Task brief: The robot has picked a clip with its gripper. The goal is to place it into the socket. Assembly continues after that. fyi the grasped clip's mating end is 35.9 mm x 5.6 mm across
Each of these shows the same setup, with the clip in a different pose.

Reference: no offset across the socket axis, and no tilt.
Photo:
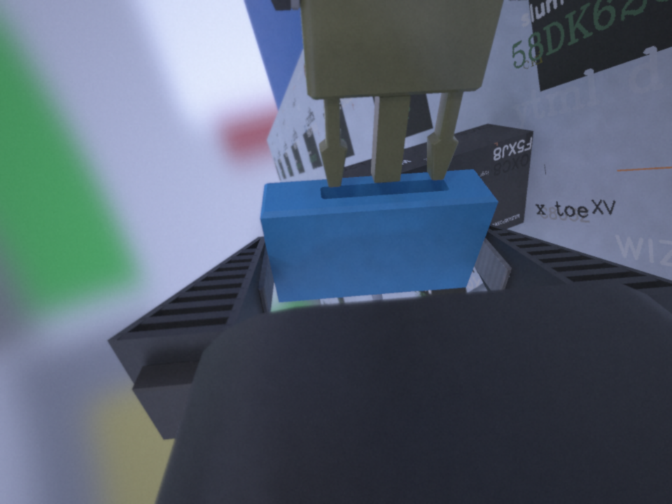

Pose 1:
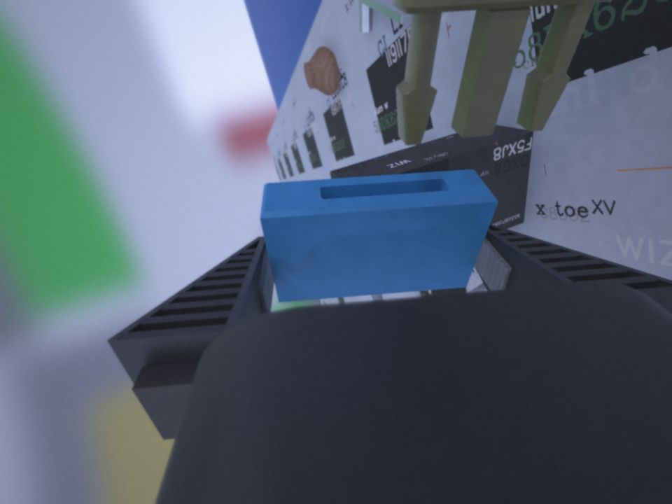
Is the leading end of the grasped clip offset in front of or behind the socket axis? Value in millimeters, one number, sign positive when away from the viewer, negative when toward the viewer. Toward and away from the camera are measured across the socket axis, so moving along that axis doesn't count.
-5

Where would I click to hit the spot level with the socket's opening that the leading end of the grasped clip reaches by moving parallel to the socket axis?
(451, 207)

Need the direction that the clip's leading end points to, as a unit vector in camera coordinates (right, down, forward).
[0.02, 0.73, 0.69]

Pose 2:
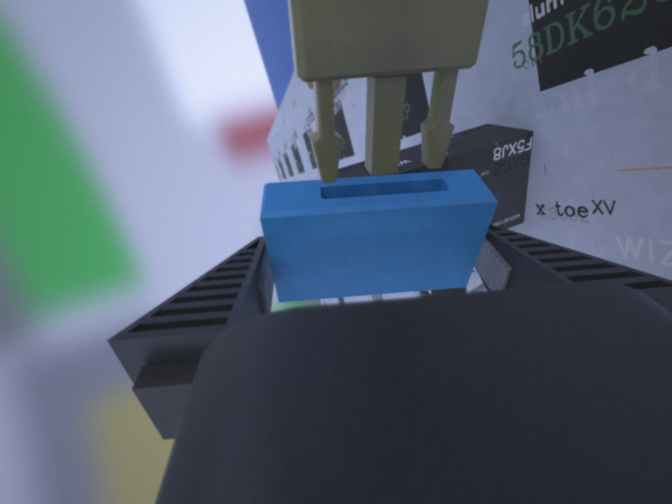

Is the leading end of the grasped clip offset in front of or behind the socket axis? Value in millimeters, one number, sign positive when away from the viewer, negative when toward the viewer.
-4

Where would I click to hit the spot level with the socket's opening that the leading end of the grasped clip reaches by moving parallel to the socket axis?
(379, 196)

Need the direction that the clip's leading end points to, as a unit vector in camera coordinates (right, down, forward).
[0.03, 0.78, 0.62]
